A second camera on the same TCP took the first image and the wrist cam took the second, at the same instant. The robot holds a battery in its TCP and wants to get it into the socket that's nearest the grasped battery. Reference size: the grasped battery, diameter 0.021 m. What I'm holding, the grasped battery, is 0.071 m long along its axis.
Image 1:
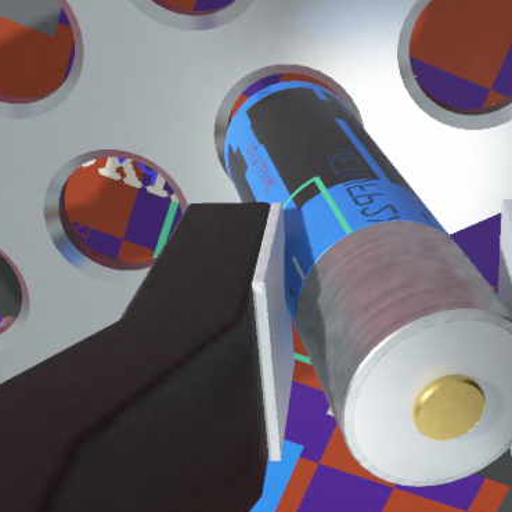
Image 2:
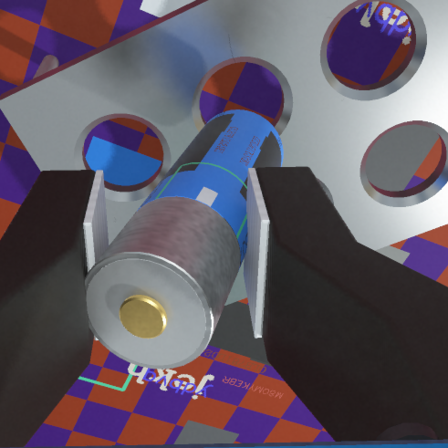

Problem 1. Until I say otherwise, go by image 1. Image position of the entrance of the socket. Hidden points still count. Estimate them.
(290,139)
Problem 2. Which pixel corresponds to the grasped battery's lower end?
(291,146)
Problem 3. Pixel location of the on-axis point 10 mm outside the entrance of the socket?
(284,158)
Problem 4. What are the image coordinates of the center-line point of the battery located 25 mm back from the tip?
(332,213)
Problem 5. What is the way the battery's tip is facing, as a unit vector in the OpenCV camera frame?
[-0.31, -0.50, 0.81]
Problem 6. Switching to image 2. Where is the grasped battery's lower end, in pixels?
(239,152)
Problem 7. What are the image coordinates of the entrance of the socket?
(242,107)
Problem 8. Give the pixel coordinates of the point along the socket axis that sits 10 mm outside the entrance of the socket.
(246,121)
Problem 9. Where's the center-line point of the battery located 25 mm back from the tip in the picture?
(215,193)
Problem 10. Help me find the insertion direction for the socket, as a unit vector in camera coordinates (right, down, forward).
[-0.01, -0.54, 0.84]
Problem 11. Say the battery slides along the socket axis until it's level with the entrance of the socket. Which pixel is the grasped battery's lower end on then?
(233,123)
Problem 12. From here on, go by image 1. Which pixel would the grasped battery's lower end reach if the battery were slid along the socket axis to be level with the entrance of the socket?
(300,114)
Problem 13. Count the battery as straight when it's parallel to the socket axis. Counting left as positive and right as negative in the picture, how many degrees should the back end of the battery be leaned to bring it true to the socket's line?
17°
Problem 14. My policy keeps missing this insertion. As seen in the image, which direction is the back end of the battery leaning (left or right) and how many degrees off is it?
Right, 17 degrees
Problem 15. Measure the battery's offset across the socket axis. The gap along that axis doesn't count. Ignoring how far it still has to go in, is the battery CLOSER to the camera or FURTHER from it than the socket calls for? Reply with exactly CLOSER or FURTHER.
CLOSER
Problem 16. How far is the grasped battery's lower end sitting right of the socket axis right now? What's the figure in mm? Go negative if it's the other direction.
1
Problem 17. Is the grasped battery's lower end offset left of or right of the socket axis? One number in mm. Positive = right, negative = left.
1
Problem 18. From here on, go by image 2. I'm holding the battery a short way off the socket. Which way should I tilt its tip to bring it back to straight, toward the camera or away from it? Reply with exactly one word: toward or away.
toward
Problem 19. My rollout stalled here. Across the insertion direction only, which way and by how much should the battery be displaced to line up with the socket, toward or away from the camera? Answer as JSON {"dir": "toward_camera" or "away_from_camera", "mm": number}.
{"dir": "toward_camera", "mm": 4}
